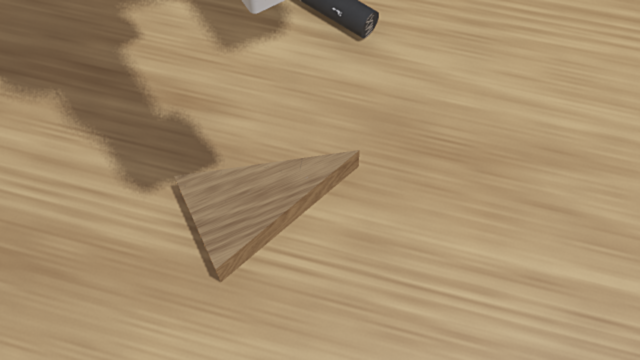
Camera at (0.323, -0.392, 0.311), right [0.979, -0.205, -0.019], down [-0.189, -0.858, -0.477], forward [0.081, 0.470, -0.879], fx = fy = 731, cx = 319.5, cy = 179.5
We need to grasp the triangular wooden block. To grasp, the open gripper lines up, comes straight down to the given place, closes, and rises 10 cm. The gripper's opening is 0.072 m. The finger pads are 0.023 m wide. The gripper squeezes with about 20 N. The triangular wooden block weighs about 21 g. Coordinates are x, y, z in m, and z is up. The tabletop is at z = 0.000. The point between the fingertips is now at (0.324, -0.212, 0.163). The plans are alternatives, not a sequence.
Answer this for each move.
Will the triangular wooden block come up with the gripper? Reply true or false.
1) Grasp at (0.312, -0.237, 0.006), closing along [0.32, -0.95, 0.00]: true
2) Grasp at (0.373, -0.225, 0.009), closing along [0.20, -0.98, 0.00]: true
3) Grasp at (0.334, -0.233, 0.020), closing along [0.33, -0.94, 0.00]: false
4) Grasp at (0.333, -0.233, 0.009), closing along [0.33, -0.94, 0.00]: true
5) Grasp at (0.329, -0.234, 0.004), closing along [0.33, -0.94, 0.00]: true
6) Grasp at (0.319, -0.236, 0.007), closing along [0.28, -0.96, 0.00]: true
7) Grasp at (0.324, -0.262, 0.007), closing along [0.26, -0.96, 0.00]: false
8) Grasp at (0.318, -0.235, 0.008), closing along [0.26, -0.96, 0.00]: true
